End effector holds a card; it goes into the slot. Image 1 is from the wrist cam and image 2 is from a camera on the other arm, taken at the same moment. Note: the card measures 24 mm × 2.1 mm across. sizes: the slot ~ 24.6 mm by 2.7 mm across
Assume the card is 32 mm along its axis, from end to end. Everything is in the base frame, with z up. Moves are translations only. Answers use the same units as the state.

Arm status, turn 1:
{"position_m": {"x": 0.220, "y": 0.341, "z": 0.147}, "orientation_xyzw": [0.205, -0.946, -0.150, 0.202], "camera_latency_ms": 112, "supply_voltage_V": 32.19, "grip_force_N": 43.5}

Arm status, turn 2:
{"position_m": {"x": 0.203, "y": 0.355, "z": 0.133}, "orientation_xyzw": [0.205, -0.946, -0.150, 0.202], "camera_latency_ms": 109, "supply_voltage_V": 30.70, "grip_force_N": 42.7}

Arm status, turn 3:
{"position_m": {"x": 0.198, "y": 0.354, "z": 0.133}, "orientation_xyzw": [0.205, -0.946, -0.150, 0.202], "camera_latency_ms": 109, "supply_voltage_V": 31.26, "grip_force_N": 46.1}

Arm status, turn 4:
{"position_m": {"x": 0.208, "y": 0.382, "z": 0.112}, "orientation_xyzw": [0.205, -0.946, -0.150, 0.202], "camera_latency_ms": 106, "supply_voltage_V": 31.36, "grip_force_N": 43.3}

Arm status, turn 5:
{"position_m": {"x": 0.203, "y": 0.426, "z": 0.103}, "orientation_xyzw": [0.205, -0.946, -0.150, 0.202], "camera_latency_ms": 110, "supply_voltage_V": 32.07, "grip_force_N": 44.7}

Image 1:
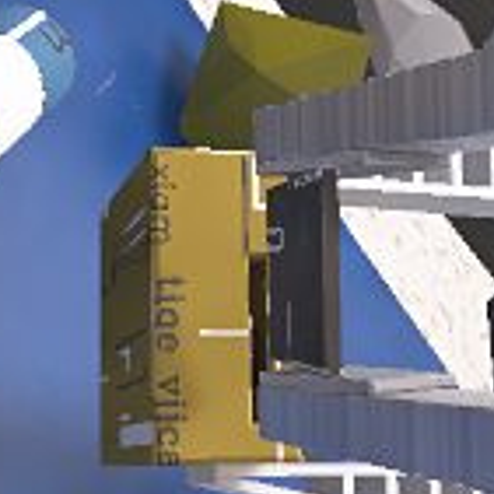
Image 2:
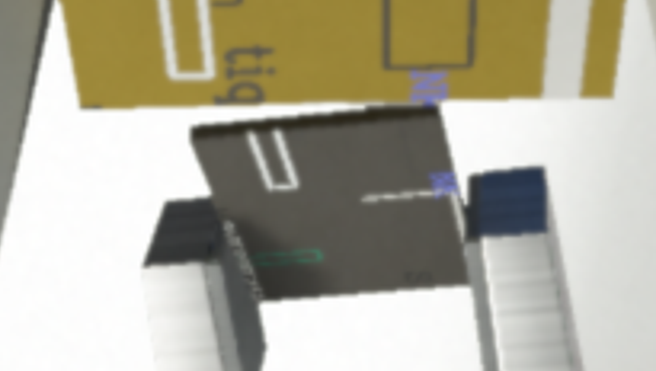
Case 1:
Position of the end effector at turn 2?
{"x": 0.203, "y": 0.355, "z": 0.133}
